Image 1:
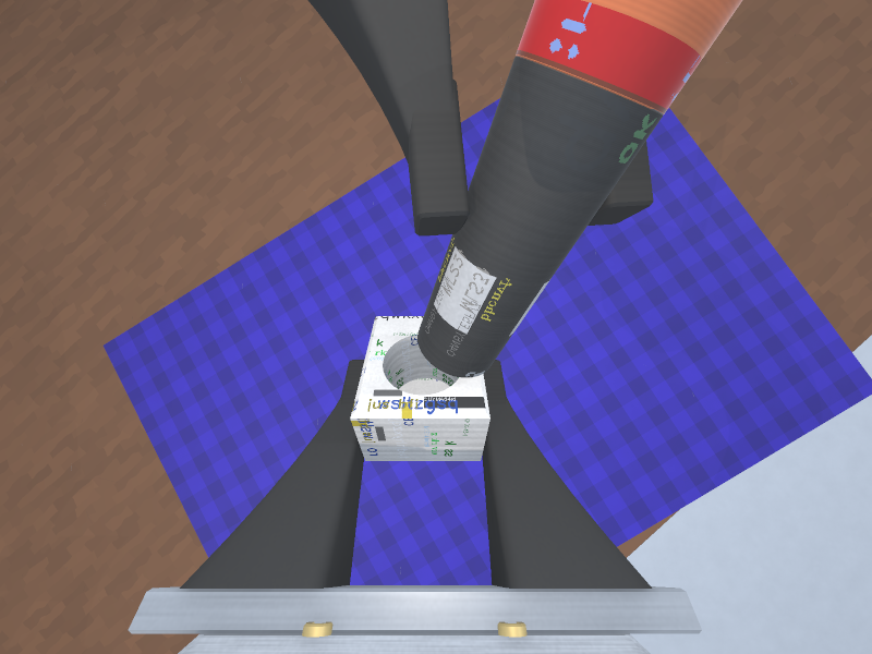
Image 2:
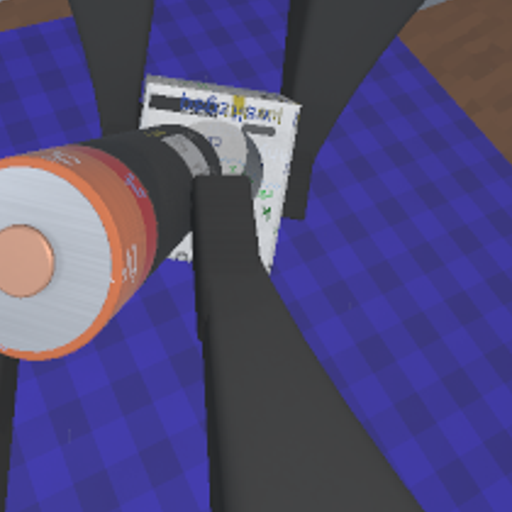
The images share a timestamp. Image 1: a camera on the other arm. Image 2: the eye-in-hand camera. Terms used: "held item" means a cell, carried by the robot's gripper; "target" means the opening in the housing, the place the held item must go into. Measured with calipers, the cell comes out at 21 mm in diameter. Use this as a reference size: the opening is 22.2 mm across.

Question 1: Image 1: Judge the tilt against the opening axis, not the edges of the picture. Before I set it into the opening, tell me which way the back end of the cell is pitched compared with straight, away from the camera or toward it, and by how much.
Toward the camera by 3°
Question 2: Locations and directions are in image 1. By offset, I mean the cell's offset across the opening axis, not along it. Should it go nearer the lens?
Yes
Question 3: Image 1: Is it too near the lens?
No
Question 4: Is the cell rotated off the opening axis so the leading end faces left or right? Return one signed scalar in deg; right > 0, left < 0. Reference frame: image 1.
-16
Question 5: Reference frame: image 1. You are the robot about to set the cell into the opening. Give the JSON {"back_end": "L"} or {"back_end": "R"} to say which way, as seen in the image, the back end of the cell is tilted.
{"back_end": "R"}
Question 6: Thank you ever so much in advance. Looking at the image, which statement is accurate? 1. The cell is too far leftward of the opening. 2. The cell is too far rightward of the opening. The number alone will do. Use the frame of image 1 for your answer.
2
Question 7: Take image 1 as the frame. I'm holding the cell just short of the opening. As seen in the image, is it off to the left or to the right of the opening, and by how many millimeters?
To the right, 9 mm
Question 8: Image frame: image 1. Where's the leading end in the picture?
[455, 345]
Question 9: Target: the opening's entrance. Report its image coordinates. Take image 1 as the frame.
[423, 361]
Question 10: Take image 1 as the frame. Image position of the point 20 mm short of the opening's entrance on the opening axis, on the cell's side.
[420, 302]
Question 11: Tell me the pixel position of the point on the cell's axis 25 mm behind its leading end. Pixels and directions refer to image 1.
[495, 267]
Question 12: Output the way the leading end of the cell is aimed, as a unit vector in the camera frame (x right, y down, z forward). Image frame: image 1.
[-0.28, 0.68, 0.68]
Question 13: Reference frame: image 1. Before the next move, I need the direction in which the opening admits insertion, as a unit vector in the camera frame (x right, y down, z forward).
[0.00, 0.75, 0.66]
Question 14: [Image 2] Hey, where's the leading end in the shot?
[171, 174]
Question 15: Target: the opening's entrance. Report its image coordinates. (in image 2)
[211, 171]
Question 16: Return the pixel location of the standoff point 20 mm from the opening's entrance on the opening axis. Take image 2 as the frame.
[223, 196]
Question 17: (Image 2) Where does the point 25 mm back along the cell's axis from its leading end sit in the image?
[139, 193]
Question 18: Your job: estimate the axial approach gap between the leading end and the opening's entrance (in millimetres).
6
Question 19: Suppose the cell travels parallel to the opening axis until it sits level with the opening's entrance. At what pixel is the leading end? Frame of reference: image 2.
[170, 168]
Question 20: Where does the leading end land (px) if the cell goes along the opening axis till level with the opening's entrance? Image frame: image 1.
[454, 359]
